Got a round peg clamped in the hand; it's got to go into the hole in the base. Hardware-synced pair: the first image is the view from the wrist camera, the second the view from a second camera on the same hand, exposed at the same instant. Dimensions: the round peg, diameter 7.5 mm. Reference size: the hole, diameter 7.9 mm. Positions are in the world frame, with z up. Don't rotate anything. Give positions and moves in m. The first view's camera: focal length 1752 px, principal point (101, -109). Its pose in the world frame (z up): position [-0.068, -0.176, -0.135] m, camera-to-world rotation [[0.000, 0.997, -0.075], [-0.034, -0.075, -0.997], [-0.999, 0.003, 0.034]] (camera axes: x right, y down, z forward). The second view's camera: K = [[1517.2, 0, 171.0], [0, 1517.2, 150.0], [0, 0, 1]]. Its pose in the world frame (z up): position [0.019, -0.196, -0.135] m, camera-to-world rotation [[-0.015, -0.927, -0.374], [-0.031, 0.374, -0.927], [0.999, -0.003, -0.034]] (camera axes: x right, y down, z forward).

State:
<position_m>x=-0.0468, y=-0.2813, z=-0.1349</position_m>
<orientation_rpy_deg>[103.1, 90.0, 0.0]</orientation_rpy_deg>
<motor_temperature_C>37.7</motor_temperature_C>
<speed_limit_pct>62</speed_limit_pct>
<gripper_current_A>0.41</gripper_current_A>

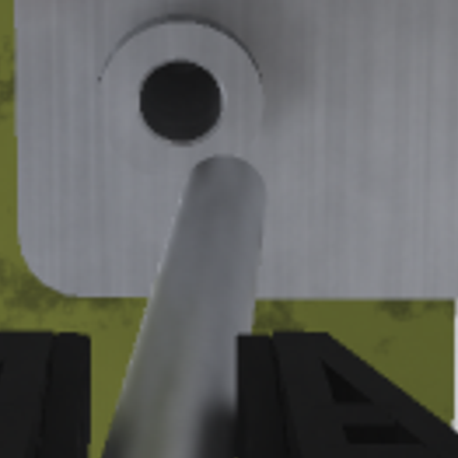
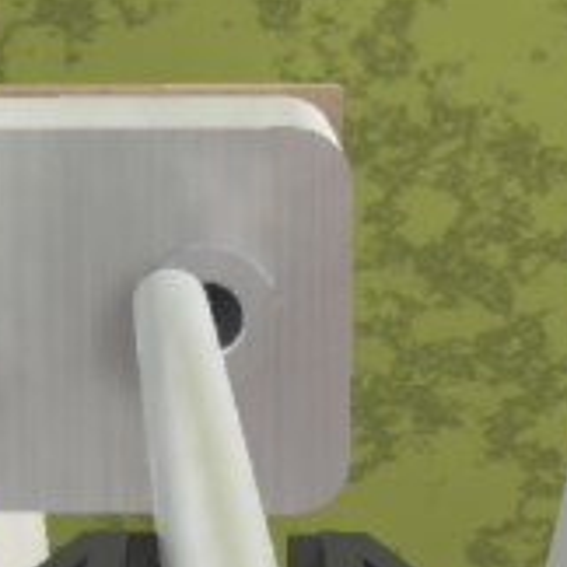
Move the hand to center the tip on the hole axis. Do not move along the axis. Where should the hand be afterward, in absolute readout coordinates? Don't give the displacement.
x=-0.0516, y=-0.2802, z=-0.1312
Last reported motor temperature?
37.7 C
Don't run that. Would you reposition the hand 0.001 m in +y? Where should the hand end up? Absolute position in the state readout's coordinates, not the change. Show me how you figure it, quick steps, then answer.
Now at x=-0.0468, y=-0.2813, z=-0.1349
Move by x=0.0000, y=0.0010, z=0.0000
x: -0.0468 + 0.0000 = -0.0468
y: -0.2813 + 0.0010 = -0.2803
z: -0.1349 + 0.0000 = -0.1349
So: x=-0.0468, y=-0.2803, z=-0.1349
